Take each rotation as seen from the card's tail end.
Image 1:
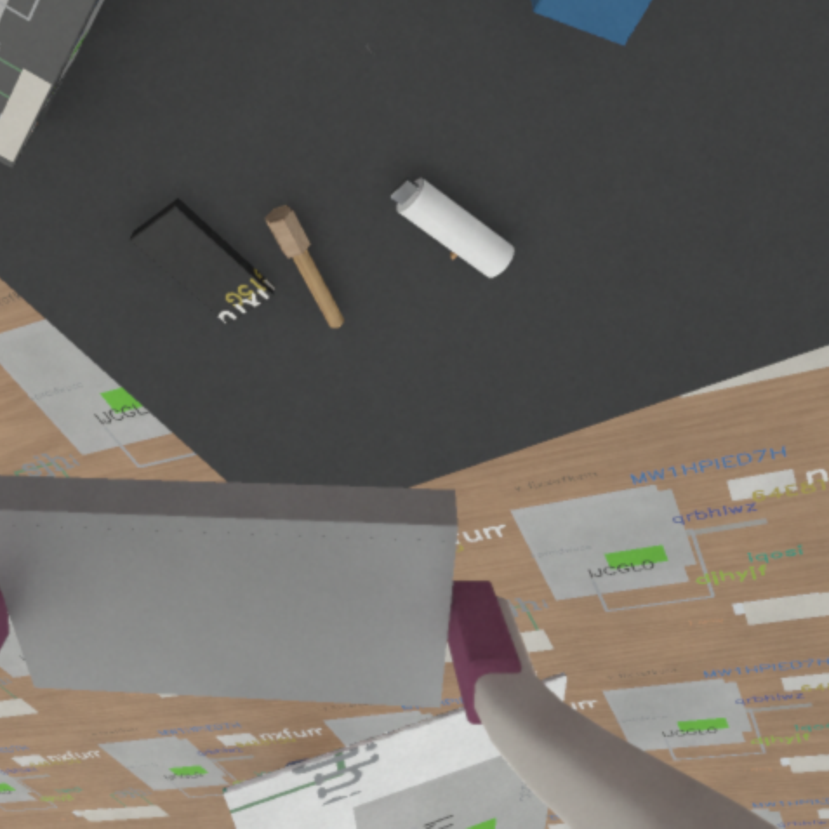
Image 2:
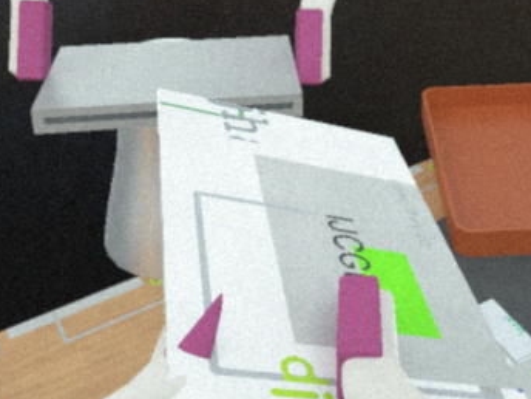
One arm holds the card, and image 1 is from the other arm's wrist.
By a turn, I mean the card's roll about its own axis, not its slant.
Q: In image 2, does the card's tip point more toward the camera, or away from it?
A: away

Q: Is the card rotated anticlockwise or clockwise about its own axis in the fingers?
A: clockwise

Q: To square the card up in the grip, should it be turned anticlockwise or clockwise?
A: anticlockwise
